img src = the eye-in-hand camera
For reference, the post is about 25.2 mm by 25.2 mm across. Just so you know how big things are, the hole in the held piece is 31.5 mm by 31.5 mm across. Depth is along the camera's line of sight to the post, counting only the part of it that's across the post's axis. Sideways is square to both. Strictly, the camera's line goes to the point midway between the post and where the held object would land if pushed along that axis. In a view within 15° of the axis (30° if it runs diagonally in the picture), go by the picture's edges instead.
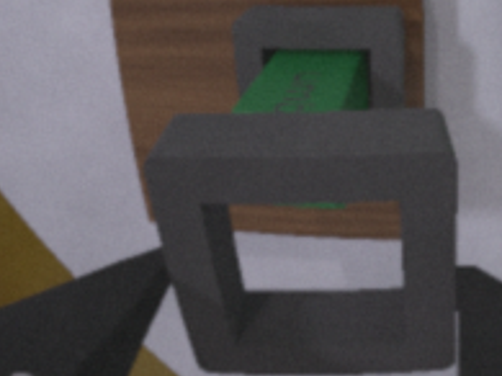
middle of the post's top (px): [286, 165]
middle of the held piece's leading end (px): [315, 227]
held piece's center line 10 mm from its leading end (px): [312, 259]
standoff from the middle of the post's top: 29 mm
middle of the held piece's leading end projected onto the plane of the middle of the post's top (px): [338, 156]
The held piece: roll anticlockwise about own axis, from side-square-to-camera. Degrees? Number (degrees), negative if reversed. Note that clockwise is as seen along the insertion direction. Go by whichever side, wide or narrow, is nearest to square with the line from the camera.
10
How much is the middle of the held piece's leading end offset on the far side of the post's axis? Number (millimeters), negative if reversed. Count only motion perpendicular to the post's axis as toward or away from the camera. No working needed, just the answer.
-8
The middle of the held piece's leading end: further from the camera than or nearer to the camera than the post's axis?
nearer
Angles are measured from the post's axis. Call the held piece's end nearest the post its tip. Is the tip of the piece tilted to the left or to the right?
The tip is tilted to the left.
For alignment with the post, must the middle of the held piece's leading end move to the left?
yes
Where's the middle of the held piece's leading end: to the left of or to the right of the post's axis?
right
